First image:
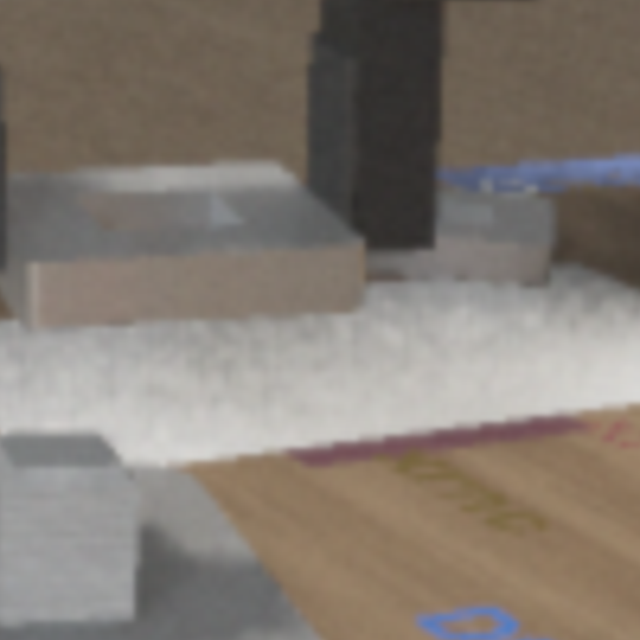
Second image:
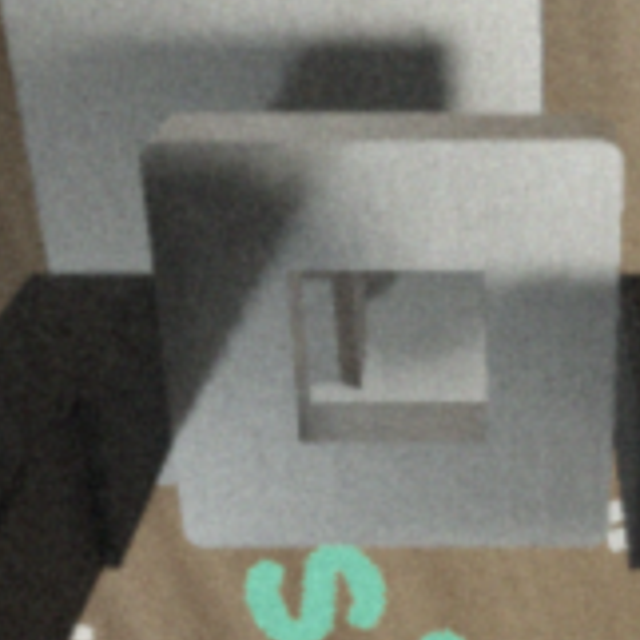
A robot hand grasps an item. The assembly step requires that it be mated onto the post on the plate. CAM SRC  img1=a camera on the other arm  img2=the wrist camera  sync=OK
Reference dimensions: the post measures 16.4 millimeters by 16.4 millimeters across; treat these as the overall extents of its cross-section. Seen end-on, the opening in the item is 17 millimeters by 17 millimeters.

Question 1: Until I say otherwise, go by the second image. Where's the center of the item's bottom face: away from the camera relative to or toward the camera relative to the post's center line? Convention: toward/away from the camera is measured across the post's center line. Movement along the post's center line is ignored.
Toward
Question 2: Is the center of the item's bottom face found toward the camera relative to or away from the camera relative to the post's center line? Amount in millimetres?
Toward, 12.5 mm
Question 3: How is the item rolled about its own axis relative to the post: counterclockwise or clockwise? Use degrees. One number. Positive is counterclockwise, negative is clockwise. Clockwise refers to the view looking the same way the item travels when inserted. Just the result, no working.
-1
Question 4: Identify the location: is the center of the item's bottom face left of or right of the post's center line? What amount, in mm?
Right, 11.3 mm
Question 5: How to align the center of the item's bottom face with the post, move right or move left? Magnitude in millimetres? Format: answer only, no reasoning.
Left, 11.3 mm
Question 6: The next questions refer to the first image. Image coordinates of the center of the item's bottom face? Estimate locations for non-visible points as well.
(157, 273)
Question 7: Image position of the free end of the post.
(56, 449)
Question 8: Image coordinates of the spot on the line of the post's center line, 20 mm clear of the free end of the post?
(63, 284)
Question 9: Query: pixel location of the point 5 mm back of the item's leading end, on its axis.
(158, 232)
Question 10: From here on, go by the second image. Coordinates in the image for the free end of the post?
(278, 334)
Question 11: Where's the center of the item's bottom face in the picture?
(395, 320)
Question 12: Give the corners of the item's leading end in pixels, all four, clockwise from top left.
(158, 112), (617, 112), (603, 501), (202, 501)
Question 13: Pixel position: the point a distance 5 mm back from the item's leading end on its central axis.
(391, 344)
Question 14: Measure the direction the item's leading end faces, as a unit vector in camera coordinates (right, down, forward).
[0.00, -0.44, 0.90]
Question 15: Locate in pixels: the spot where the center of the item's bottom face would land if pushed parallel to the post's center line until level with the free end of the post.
(401, 245)
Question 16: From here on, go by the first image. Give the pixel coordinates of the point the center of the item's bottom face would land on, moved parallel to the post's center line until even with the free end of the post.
(149, 419)
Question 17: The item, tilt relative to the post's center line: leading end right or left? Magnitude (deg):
Right, 2°
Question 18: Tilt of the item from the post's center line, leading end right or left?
Right
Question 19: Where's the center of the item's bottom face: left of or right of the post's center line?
Right
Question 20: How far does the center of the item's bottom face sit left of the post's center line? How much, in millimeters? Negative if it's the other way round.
-10.9
